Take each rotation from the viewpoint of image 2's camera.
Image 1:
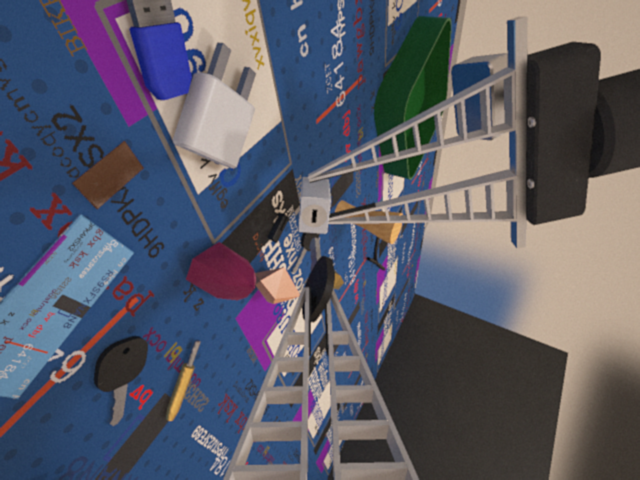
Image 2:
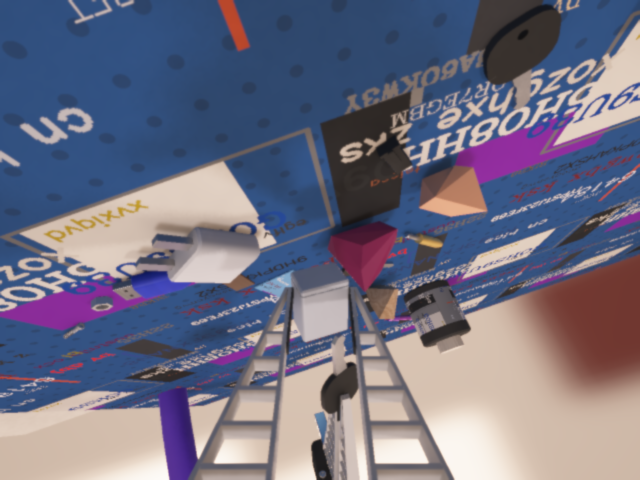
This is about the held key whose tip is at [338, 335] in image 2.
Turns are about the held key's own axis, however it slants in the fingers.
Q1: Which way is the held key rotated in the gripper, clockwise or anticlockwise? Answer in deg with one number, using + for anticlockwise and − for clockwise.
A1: 25
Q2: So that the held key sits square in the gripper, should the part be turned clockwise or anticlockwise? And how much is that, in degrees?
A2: Clockwise, 25 deg
